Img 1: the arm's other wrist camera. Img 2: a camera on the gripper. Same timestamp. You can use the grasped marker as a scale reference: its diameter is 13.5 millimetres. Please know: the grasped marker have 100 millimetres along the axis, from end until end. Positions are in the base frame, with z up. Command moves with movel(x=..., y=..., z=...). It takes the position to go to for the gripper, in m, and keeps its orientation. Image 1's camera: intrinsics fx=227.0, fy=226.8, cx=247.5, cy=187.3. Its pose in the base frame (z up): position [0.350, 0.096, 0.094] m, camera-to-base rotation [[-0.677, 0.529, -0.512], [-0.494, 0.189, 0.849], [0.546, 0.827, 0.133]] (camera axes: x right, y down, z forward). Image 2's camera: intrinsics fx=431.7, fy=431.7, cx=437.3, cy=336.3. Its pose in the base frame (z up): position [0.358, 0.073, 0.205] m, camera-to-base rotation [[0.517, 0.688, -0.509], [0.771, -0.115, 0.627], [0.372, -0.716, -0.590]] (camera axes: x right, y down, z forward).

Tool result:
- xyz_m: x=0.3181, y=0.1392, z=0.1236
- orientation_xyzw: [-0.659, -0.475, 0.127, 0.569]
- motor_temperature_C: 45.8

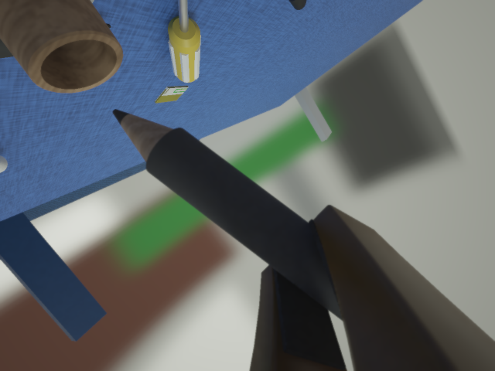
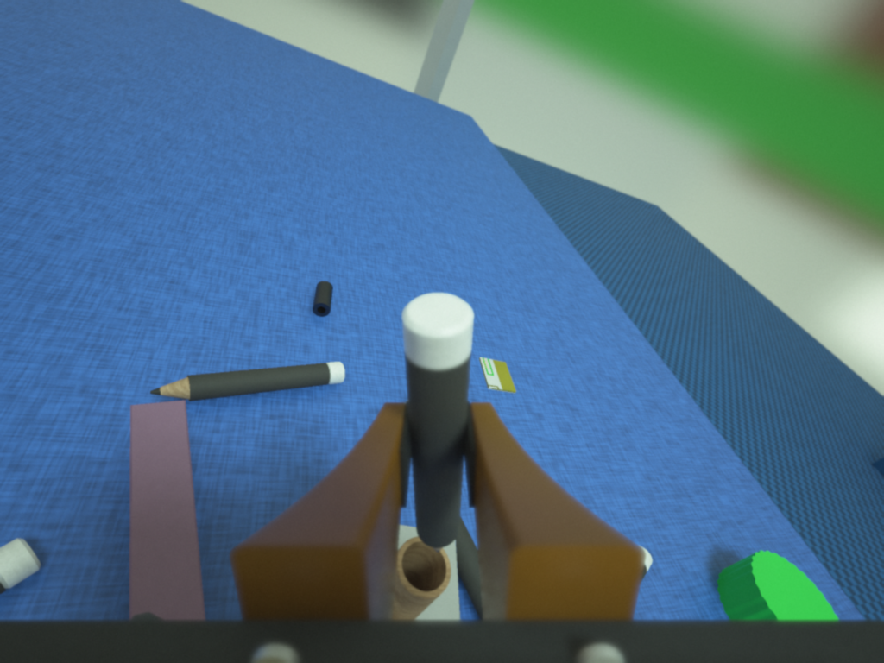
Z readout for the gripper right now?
0.1236 m
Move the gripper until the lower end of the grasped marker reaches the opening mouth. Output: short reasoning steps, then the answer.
Now at x=0.3181, y=0.1392, z=0.1236
Move by x=0.0002, y=-0.0004, z=-0.0120
x: 0.3181 + 0.0002 = 0.3183
y: 0.1392 - 0.0004 = 0.1388
z: 0.1236 - 0.0120 = 0.1116
Answer: movel(x=0.3183, y=0.1388, z=0.1116)
